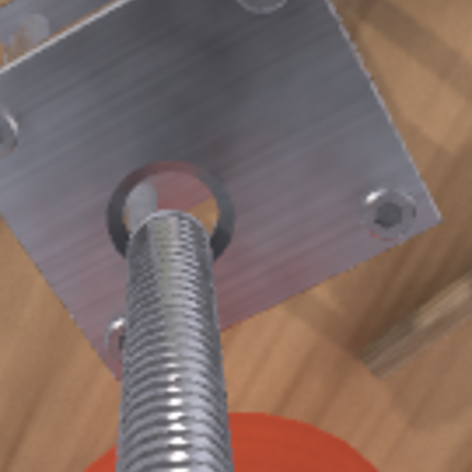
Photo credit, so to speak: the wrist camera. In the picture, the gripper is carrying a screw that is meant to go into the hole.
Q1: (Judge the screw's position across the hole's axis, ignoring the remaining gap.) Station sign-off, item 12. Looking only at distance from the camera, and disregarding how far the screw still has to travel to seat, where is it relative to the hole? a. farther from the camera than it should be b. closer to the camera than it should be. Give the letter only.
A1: a
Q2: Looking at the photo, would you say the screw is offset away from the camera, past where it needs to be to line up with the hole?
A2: Yes
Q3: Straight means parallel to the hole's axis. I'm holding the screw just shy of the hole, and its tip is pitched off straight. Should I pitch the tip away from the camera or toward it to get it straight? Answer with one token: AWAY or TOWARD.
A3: TOWARD
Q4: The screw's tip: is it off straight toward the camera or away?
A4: Away, by 2°.
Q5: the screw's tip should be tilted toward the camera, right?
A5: yes
